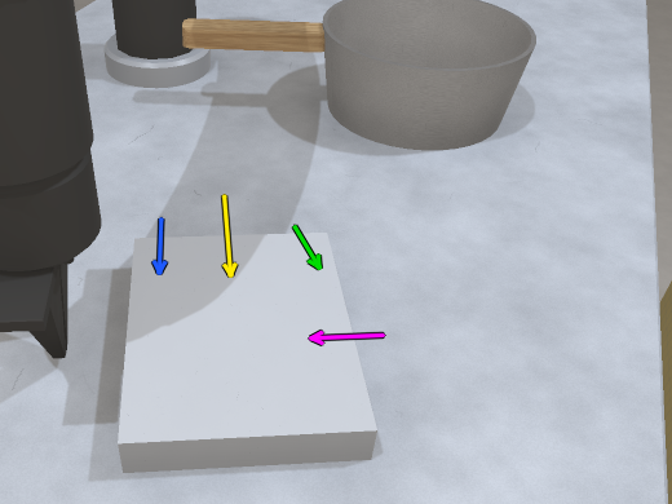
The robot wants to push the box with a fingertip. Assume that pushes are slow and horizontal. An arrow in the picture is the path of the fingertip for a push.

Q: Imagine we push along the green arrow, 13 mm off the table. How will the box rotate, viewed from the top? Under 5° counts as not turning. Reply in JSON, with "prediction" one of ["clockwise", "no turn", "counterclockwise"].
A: {"prediction": "clockwise"}
